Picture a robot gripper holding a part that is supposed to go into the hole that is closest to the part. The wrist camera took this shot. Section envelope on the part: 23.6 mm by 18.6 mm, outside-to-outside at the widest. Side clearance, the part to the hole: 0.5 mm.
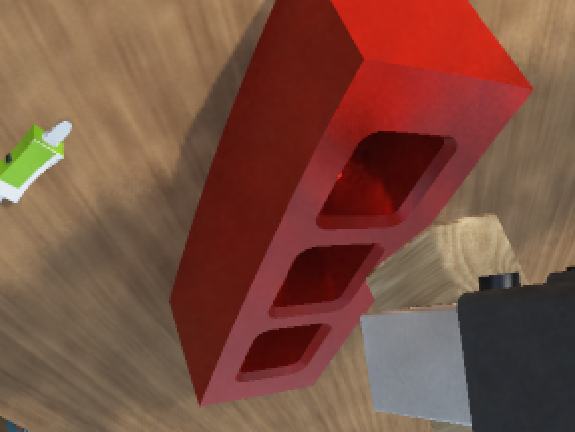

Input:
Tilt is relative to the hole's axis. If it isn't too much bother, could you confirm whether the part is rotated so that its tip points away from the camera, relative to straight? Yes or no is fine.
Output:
No

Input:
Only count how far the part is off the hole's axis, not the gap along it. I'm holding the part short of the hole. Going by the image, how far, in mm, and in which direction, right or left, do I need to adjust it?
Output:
2.2 mm, left

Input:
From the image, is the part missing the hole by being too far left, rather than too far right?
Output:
No

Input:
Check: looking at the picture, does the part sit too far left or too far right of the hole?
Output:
Too far right
